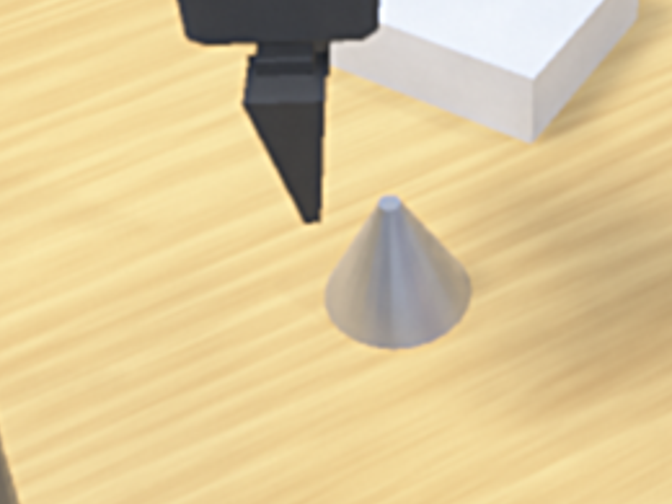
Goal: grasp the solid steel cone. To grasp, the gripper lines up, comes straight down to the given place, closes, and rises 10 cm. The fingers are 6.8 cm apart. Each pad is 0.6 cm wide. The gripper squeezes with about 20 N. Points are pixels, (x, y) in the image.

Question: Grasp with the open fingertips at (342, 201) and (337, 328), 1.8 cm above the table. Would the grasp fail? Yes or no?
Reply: Yes
